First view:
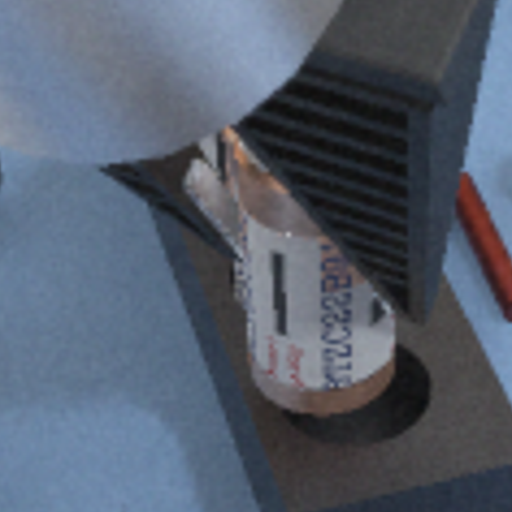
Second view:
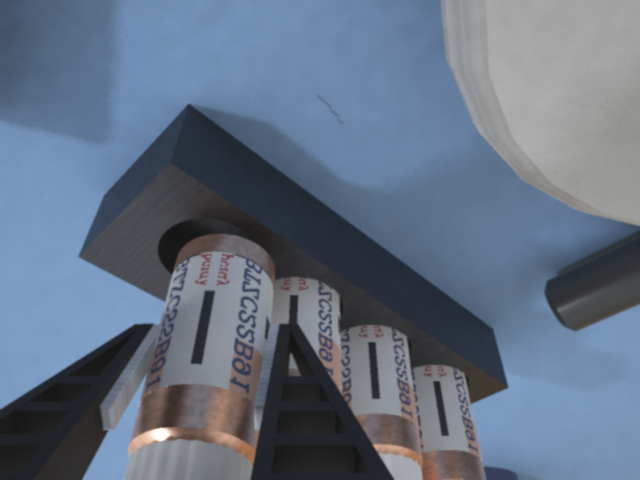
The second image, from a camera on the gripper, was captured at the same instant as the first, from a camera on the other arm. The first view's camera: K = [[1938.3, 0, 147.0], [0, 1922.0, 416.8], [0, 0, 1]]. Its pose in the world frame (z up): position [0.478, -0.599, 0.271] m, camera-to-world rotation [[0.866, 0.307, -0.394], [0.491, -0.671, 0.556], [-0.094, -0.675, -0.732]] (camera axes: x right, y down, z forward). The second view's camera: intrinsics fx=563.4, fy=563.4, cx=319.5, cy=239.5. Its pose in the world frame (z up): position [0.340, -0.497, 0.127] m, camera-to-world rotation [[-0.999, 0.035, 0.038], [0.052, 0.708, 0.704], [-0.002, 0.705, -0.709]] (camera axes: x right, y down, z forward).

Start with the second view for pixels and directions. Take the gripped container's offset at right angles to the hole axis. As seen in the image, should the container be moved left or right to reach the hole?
Left
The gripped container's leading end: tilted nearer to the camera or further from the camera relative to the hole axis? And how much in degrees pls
0°
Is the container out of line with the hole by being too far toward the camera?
Yes
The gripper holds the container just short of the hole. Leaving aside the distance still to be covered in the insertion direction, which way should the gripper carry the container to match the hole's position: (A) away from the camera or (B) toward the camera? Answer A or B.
A
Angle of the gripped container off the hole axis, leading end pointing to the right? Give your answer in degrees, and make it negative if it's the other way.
0
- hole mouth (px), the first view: [353, 388]
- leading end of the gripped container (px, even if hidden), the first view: [323, 369]
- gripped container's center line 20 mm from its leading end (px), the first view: [320, 286]
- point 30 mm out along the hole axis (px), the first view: [350, 262]
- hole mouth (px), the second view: [209, 256]
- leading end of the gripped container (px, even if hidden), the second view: [226, 263]
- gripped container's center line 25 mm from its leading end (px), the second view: [213, 344]
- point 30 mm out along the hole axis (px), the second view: [191, 353]
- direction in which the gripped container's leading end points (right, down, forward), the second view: [0.01, -0.70, 0.71]
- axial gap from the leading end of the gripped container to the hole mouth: 3.7 mm
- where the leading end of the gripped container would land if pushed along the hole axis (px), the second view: [228, 252]
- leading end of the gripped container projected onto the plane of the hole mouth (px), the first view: [323, 384]
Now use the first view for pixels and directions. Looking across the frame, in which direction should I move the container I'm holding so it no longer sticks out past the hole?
To the right.
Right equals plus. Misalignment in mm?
-5.1 mm
